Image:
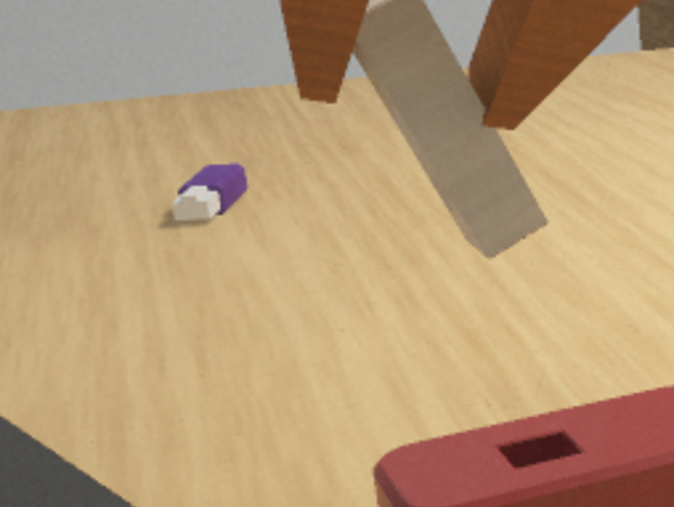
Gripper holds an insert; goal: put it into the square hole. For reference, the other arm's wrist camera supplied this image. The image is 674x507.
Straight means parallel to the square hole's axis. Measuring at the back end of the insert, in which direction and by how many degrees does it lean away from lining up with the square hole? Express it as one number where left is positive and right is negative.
+21°

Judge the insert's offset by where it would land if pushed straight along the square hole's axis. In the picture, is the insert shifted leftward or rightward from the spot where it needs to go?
It's shifted leftward.

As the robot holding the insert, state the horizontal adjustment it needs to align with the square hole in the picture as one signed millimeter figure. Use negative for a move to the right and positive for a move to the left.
-1.2 mm

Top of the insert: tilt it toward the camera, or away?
Away
